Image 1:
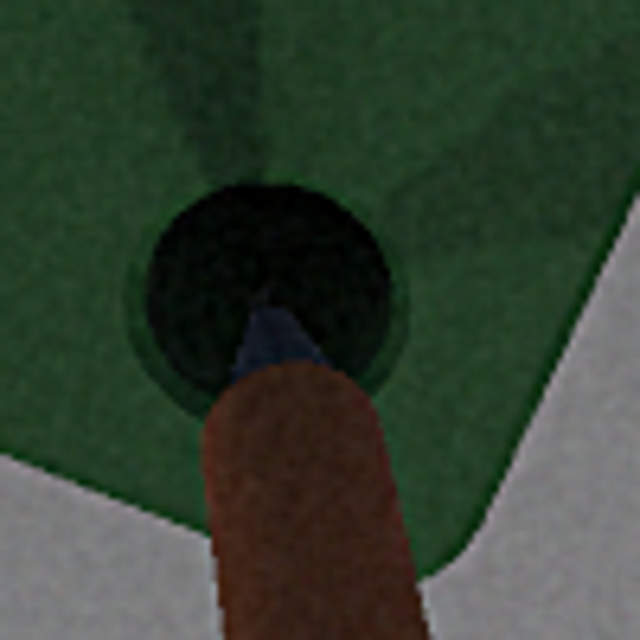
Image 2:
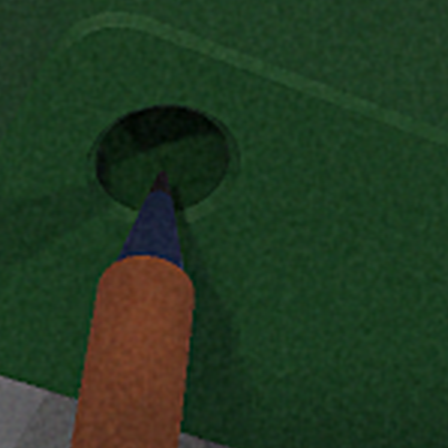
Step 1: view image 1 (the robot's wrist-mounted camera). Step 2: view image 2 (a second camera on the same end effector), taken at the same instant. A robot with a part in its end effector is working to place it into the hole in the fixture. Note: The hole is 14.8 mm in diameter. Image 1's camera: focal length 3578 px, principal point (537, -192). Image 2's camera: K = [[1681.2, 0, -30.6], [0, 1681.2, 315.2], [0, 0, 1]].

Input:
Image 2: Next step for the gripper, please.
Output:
Swing the part's back end 9 degrees right, pivoting on its leading end. Then guide it straight in.
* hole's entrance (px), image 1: (267, 305)
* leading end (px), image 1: (265, 295)
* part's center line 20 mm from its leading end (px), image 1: (292, 445)
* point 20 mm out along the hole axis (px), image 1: (234, 457)
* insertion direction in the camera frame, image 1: [0.01, -0.27, 0.96]
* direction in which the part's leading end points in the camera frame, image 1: [-0.14, -0.27, 0.95]
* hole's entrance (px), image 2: (162, 167)
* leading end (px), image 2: (162, 174)
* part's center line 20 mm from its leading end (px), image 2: (146, 292)
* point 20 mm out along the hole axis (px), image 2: (177, 287)
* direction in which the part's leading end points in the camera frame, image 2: [0.17, -0.66, 0.73]
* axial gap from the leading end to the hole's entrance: 0.2 mm
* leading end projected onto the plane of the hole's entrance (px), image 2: (162, 172)
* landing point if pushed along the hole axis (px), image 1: (266, 293)

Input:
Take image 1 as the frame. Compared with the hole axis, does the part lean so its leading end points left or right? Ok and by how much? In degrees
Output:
left, 9 degrees

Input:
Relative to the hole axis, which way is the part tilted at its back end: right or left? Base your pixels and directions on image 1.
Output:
right
